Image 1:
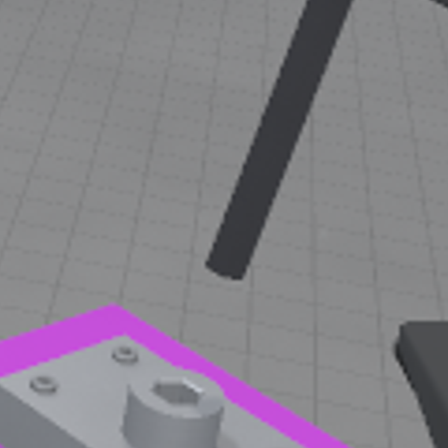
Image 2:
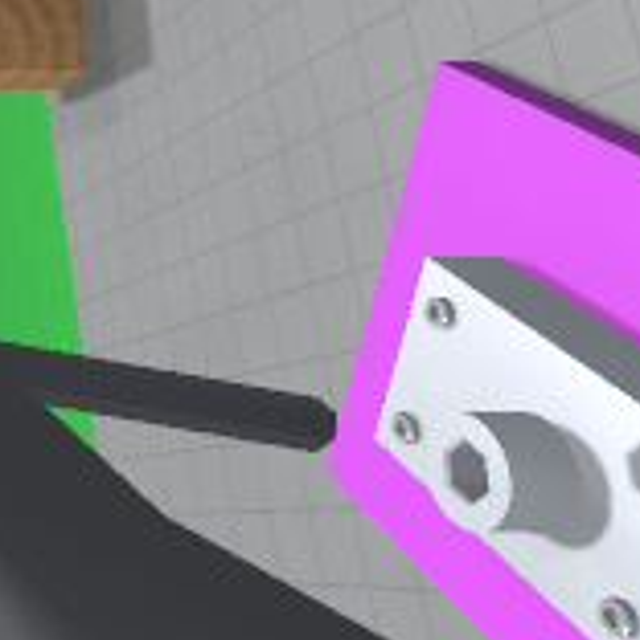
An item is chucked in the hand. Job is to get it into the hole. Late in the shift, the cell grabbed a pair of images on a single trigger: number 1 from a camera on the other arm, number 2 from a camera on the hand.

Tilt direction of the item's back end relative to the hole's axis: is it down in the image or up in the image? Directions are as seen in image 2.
up
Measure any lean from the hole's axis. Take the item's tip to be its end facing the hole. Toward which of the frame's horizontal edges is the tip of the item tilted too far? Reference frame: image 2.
Toward the bottom edge
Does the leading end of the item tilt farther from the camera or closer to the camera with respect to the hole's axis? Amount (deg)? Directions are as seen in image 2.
farther, 9 deg
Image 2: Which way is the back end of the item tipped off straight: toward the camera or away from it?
The back end is tipped toward the camera.
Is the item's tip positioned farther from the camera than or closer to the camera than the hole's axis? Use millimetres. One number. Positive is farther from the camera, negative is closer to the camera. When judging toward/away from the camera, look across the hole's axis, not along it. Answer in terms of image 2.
-3.1
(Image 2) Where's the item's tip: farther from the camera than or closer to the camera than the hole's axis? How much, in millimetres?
closer, 3.1 mm
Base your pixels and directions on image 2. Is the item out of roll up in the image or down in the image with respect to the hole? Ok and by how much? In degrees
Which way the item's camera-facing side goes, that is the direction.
0 deg
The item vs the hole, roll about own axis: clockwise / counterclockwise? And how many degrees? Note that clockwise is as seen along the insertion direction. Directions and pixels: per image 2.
0 deg
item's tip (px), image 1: [224, 271]
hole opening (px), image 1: [177, 391]
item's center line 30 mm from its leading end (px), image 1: [298, 82]
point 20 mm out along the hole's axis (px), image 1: [200, 272]
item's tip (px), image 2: [320, 425]
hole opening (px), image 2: [465, 471]
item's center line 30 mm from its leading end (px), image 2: [86, 384]
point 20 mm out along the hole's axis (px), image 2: [297, 470]
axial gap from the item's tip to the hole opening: 18.3 mm
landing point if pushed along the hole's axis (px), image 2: [475, 426]
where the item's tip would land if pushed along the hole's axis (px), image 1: [202, 378]
